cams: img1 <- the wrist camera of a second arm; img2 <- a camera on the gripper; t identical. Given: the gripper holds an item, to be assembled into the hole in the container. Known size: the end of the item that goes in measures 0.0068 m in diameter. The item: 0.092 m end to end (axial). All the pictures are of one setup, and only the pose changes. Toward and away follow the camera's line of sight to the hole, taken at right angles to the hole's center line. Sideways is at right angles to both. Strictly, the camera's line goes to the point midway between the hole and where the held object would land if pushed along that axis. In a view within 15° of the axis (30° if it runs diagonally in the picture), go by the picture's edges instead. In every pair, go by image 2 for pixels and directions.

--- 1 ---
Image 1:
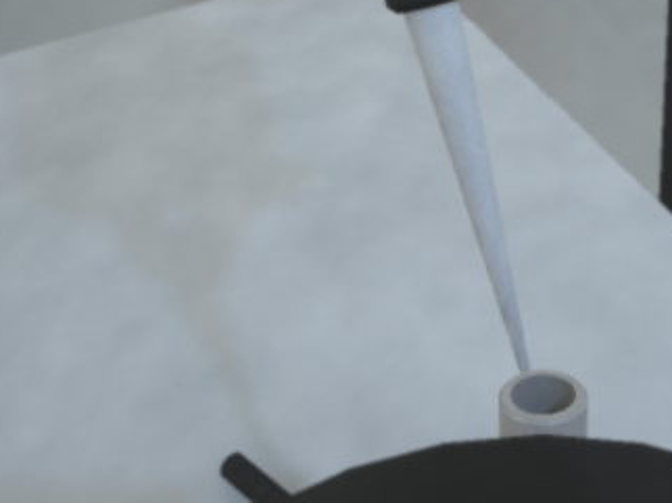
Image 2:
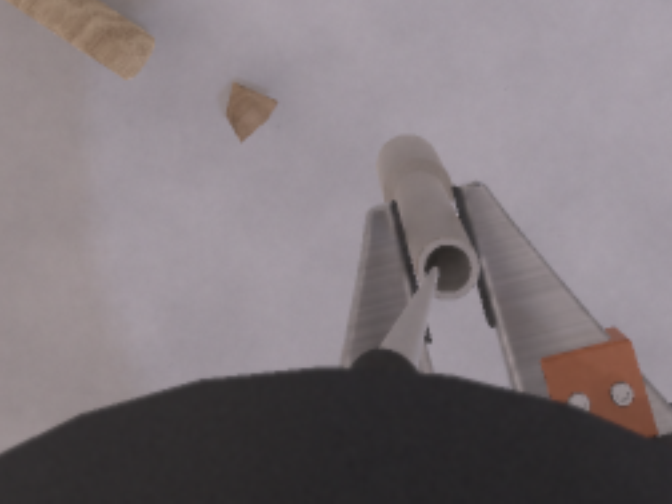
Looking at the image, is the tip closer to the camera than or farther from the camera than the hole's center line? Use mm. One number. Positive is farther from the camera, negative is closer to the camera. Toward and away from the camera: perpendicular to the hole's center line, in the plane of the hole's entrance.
-1.3
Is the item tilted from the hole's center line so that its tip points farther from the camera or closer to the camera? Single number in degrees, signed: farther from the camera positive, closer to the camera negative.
+5
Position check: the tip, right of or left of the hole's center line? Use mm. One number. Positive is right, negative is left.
-2.2

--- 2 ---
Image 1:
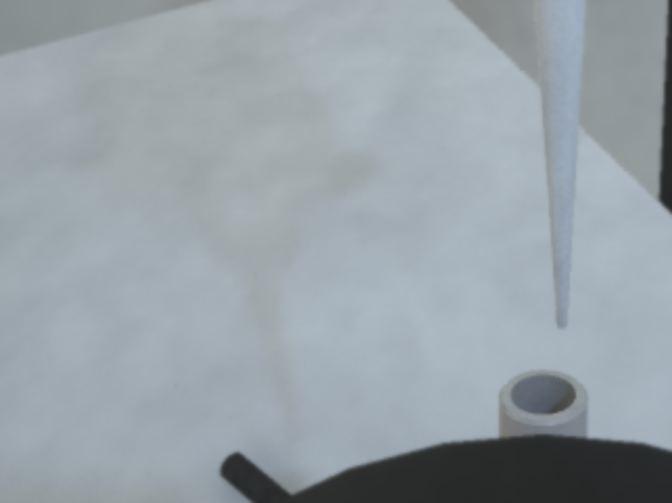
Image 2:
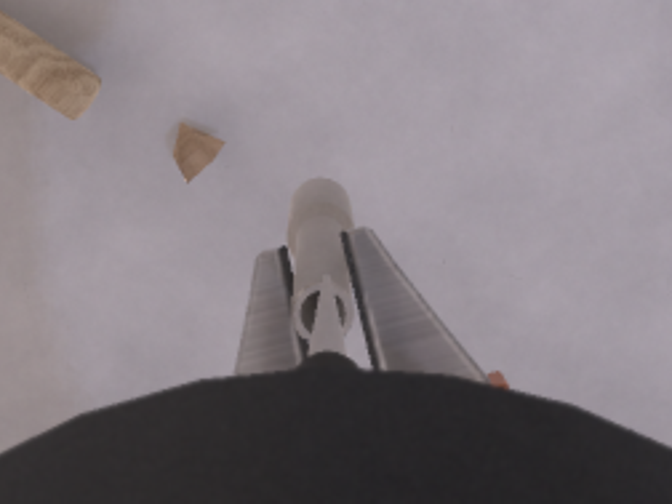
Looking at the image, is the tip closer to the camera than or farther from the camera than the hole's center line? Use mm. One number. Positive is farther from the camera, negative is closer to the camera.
-7.7
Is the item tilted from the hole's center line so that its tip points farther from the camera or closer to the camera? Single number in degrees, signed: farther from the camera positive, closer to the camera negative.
0
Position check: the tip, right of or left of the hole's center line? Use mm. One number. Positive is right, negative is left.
+0.9

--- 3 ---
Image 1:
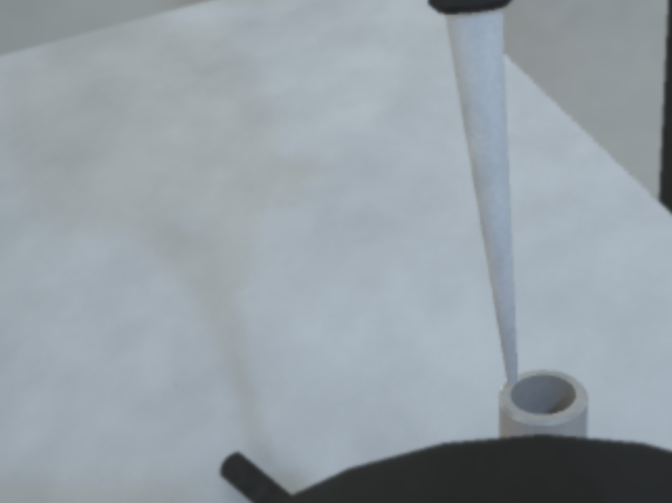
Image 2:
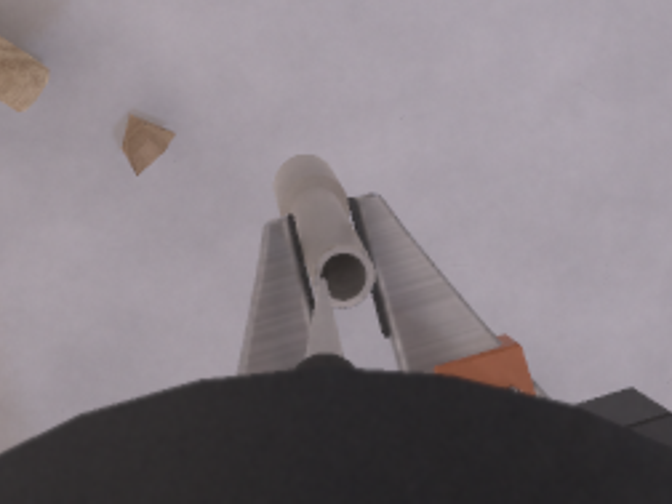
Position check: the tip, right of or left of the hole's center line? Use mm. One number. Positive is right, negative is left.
-3.7

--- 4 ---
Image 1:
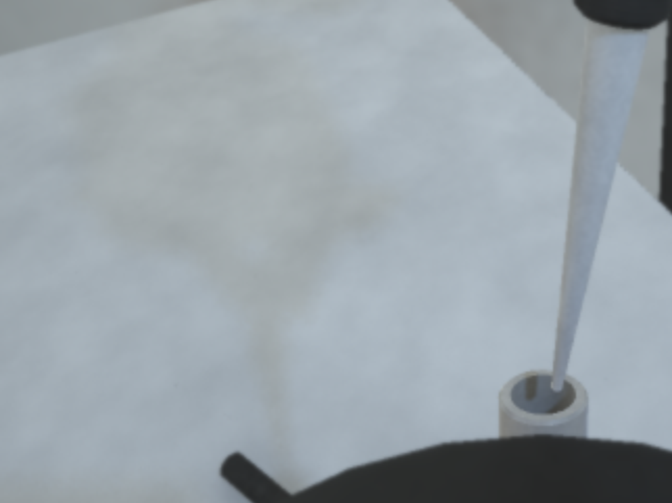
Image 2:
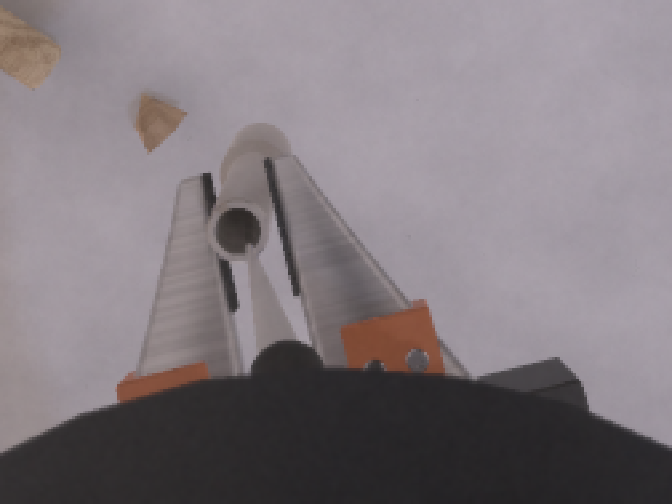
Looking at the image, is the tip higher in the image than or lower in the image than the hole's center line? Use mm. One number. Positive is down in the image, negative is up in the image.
+2.1
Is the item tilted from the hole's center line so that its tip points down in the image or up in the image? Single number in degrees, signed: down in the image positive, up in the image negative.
-5
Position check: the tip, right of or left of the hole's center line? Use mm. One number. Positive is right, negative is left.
+2.2
